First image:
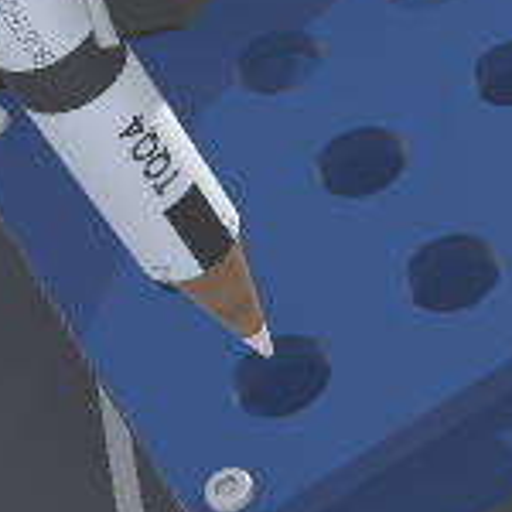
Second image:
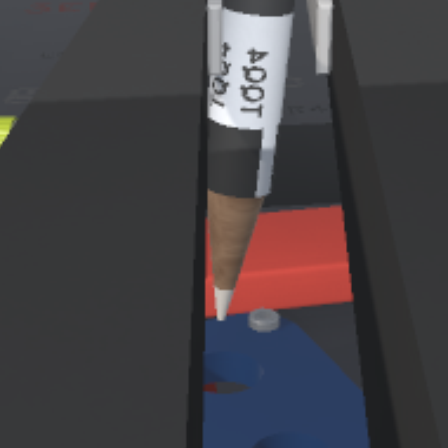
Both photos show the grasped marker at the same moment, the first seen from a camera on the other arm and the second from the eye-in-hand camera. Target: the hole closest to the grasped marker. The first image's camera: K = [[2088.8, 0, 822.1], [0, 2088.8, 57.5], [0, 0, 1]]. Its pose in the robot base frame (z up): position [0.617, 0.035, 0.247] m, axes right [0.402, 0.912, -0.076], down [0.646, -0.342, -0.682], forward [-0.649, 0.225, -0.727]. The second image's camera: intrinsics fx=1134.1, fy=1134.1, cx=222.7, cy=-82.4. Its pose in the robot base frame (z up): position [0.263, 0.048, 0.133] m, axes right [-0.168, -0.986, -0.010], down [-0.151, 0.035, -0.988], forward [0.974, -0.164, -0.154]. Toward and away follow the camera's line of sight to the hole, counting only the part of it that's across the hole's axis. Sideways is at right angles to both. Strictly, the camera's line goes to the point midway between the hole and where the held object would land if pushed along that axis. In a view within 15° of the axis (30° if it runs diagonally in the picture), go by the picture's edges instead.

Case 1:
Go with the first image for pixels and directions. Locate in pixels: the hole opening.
[280, 375]
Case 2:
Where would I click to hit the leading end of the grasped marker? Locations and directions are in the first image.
[268, 352]
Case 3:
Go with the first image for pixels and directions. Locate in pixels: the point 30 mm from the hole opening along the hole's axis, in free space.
[214, 232]
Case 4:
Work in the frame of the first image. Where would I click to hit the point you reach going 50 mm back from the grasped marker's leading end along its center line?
[93, 100]
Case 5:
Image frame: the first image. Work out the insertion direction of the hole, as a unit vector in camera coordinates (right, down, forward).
[0.08, 0.68, 0.73]
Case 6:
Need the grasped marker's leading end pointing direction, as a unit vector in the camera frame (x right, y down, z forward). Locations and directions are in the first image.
[0.19, 0.65, 0.73]
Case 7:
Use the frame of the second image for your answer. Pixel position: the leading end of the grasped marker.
[220, 318]
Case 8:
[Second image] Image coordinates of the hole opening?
[224, 371]
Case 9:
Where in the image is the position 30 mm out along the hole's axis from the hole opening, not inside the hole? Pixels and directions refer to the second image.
[222, 205]
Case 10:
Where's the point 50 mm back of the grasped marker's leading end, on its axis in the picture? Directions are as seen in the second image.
[252, 37]
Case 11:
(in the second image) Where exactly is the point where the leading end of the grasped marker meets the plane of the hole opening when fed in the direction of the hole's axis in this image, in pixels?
[221, 363]
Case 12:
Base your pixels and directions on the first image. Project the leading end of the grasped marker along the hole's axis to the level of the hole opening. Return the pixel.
[285, 390]
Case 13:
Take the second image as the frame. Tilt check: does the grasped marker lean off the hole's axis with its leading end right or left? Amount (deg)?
left, 6.6°
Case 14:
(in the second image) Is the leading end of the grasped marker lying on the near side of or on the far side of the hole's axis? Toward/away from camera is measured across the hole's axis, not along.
far side
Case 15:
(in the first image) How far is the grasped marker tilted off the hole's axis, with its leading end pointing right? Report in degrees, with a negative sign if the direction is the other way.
6.3
